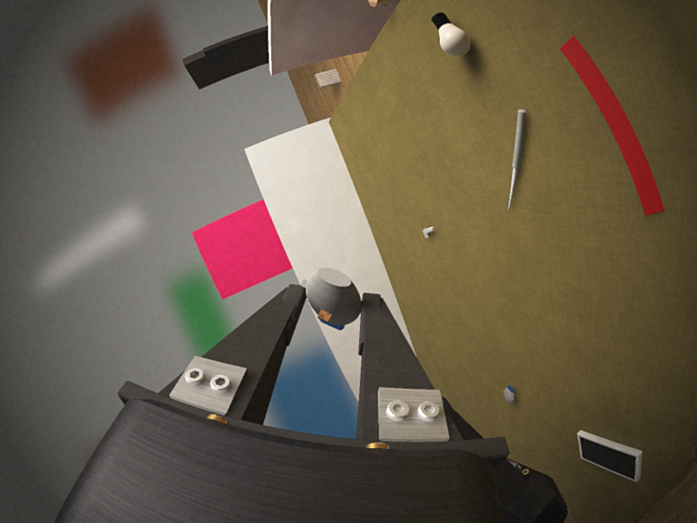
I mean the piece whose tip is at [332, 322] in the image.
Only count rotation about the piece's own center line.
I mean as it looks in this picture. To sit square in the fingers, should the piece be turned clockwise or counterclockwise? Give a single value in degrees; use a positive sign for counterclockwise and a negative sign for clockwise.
+18
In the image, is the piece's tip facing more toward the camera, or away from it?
Away
